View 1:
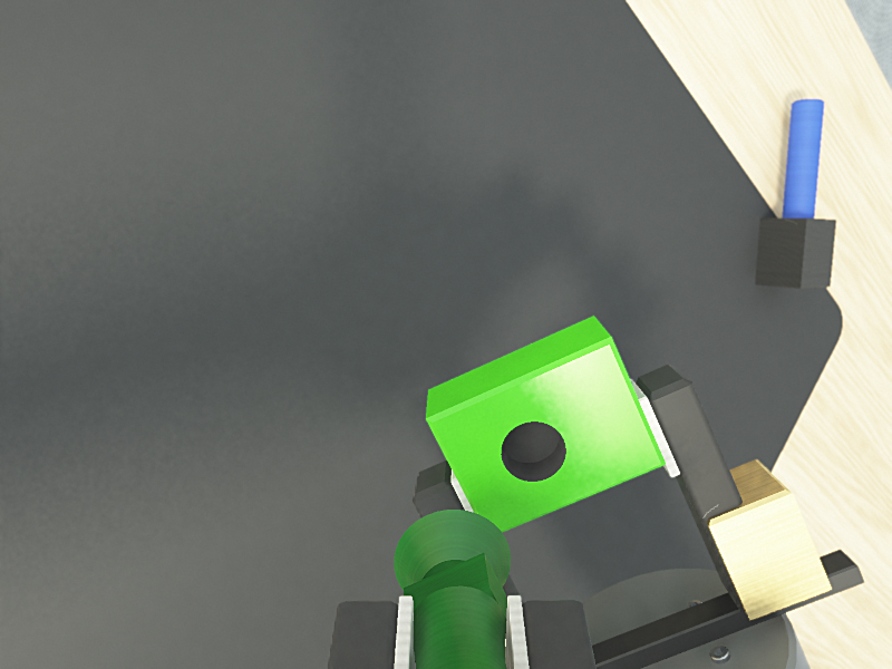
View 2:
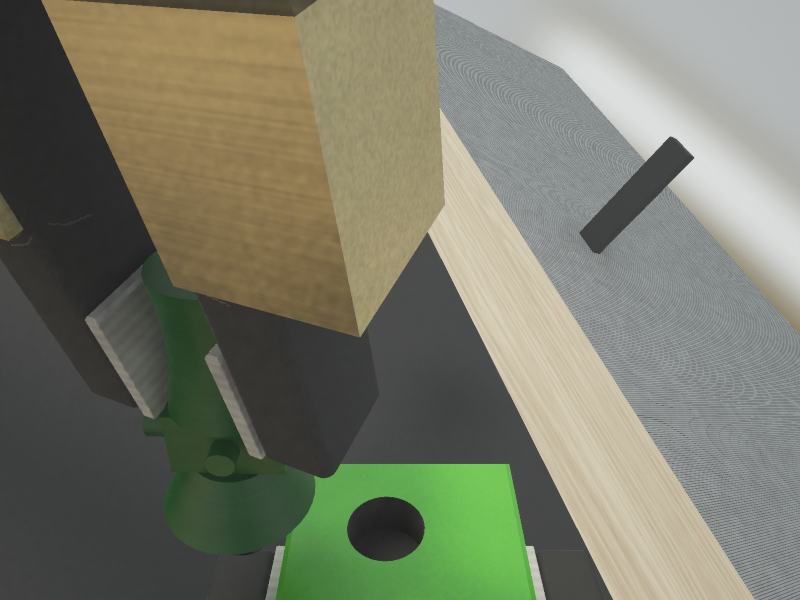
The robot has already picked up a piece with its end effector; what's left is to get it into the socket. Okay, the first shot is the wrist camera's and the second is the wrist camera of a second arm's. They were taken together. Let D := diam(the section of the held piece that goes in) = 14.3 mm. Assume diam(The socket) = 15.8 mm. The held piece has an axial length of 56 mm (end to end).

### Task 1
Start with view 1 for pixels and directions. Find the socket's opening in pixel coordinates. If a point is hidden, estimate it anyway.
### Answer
x=533, y=452
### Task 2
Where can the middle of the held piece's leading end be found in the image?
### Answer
x=450, y=536
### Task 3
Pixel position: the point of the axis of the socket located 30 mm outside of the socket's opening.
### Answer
x=550, y=515
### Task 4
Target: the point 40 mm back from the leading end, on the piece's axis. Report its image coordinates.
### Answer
x=460, y=656
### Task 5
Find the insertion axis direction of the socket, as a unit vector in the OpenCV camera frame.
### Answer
[0.01, -0.25, 0.97]
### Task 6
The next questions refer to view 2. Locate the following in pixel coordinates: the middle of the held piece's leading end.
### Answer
x=246, y=529
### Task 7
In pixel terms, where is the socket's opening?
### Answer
x=385, y=527
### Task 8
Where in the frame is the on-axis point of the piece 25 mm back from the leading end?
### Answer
x=233, y=429
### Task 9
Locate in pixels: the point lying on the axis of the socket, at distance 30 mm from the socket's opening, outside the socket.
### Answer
x=384, y=414
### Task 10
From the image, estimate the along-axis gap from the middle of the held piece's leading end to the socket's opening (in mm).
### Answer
9 mm
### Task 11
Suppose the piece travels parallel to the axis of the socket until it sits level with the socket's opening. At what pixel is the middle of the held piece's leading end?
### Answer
x=252, y=559
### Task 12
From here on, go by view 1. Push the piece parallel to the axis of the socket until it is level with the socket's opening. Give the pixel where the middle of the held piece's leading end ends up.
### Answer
x=450, y=517
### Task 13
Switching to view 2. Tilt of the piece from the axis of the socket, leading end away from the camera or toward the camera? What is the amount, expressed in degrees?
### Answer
Away, 1°
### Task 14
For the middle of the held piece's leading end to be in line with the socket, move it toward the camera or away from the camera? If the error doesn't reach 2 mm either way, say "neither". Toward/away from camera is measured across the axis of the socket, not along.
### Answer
Away
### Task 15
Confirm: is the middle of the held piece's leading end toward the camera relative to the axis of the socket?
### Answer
Yes
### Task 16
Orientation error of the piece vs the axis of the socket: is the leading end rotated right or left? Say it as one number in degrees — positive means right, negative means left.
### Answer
-2
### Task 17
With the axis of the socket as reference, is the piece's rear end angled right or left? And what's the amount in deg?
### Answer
Right, 2°
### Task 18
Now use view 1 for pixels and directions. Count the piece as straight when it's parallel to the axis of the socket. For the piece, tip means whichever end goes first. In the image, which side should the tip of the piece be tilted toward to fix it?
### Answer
Right
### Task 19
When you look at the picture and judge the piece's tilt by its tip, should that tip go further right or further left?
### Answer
The tip should go further right.
